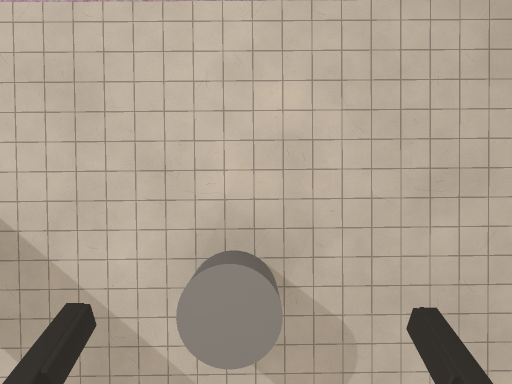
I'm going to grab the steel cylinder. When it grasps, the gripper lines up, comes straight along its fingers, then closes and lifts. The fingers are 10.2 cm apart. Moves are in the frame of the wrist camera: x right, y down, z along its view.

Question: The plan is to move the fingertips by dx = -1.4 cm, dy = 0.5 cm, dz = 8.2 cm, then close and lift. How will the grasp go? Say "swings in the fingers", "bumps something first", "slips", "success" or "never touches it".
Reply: slips
